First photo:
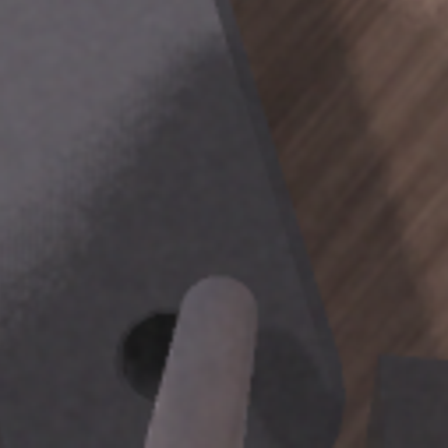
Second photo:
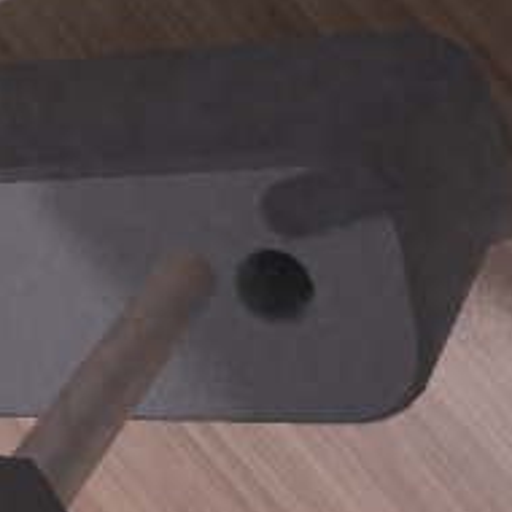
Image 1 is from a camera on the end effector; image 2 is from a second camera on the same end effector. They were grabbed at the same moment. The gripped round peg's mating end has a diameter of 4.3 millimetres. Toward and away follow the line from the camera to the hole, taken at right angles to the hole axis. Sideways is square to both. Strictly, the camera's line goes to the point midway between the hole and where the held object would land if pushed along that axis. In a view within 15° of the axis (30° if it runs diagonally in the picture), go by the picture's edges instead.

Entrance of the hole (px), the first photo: x=165, y=359
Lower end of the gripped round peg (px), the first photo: x=219, y=315
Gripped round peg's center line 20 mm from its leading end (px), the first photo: x=198, y=423
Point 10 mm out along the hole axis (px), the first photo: x=168, y=411
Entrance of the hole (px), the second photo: x=275, y=286
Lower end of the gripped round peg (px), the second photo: x=186, y=277
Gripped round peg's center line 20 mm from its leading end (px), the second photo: x=65, y=445
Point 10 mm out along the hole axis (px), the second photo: x=231, y=349
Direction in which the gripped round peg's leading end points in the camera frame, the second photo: [0.45, -0.35, 0.82]
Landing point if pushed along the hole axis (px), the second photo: x=220, y=235
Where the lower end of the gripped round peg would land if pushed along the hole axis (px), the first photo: x=214, y=283
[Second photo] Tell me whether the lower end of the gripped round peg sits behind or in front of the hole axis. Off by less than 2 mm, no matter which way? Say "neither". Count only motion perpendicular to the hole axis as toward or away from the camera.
neither
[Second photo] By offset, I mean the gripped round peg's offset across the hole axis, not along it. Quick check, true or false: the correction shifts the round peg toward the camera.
False
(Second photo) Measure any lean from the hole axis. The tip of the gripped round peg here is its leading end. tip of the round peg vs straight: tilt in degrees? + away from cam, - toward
-5°
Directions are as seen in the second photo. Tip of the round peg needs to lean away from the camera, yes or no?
Yes
